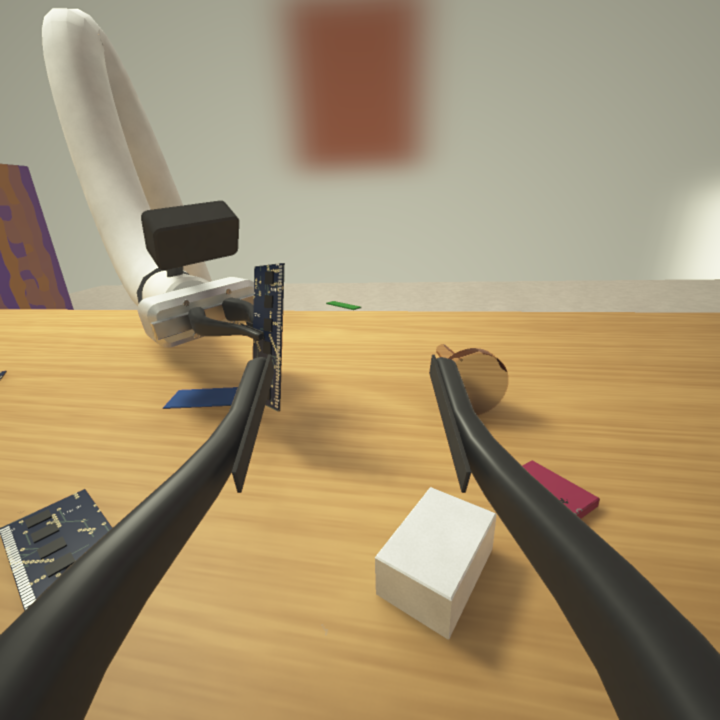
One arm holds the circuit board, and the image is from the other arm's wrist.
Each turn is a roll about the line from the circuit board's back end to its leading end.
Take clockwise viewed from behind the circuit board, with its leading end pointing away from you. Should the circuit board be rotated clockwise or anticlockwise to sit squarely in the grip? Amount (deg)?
19° clockwise
